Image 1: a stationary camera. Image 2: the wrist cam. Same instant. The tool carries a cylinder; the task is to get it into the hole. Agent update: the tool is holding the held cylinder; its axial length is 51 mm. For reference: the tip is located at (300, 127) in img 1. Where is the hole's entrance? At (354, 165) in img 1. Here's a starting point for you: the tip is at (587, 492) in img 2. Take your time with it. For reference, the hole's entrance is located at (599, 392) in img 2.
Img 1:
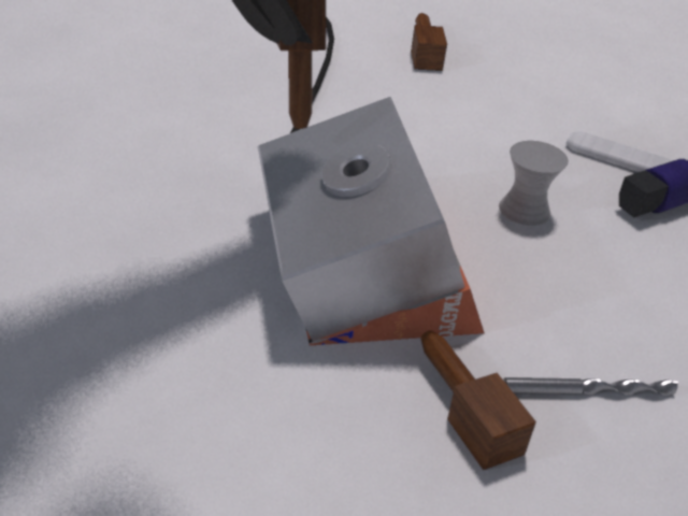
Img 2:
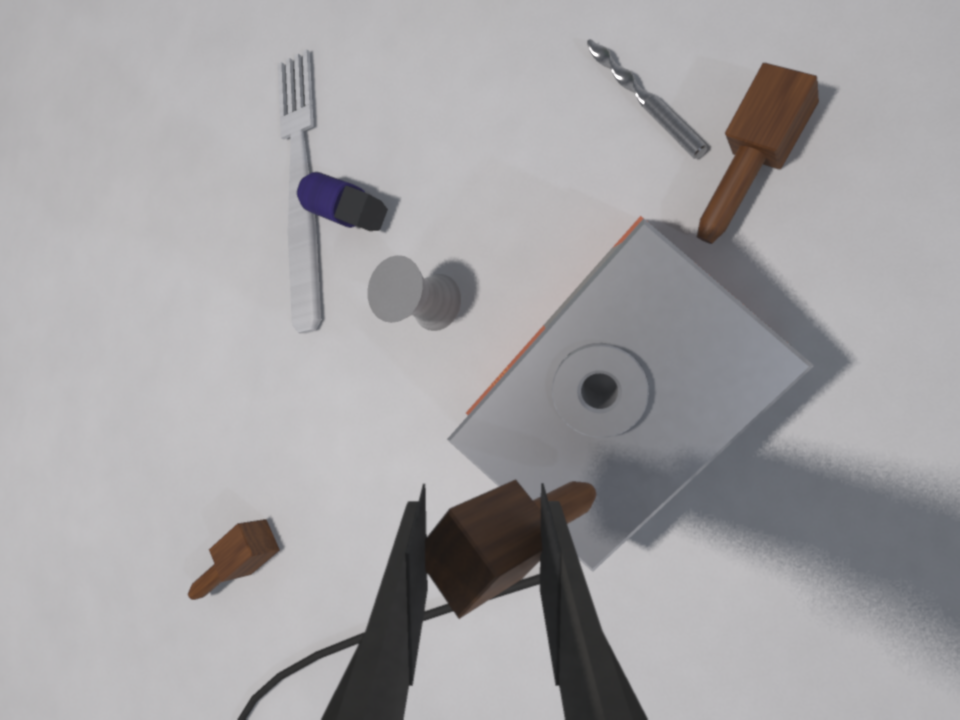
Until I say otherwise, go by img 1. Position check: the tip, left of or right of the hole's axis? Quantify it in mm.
left, 12.9 mm
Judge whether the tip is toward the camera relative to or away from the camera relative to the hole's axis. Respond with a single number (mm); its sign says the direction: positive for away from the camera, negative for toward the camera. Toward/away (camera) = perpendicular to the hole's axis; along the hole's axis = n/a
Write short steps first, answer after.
Img 1: tip at (300, 127), hole at (354, 165)
Img 2: tip at (587, 492), hole at (599, 392)
Let g be the gap along the axis, d the offset away from img 1's camera, and s the offset to the right in img 1
s ≈ -12.9 mm
In img 1 it looks 20.1 mm out along the axis: 0.81 g + 0.58 d + 0.02 s = 20.1
In img 2 it looks 25.4 mm out along the axis: 0.22 g + 0.85 d - 0.48 s = 25.4
Solving: g = 11.0 mm, d = 19.8 mm
Final answer: 19.8
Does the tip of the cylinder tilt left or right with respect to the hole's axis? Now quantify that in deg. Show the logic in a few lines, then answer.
Tip at (300, 127)
30 mm back along its center line: (300, 42)
If it were straight, that would be at (271, 56)
The difference has a component of 32.2 px right
At about 2.91 px/mm, that's 32.2 / 2.91 = 11.1 mm
Its rear end leans asin(11.1 / 30) = 22° that way, so its tip points left
Final answer: left, 22°
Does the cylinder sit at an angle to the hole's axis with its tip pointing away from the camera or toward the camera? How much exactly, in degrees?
toward, 16°
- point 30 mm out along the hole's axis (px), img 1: (328, 96)
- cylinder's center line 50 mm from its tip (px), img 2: (455, 563)
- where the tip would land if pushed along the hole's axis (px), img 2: (589, 477)
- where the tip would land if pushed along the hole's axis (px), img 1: (309, 149)
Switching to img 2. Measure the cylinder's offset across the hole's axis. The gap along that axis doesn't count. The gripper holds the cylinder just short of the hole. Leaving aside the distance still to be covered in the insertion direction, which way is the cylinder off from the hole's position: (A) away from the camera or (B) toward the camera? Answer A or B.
A
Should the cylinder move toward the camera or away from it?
toward
